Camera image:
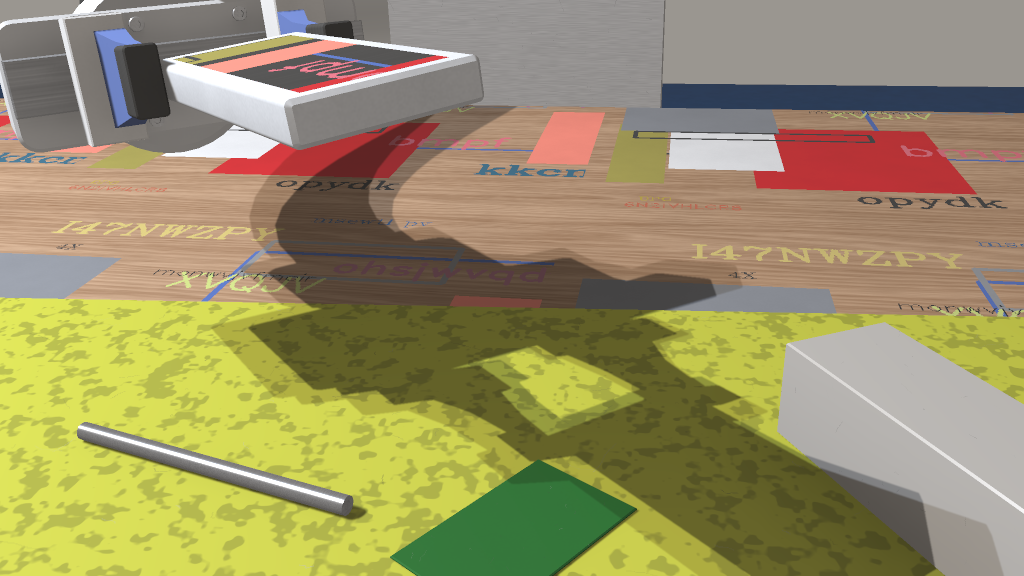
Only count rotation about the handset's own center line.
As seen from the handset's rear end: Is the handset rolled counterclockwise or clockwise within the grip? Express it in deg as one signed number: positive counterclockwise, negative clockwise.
-4
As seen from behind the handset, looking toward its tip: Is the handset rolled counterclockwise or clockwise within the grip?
Clockwise
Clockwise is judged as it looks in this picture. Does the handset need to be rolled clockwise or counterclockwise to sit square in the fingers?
Clockwise
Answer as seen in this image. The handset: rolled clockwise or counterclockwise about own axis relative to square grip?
Counterclockwise
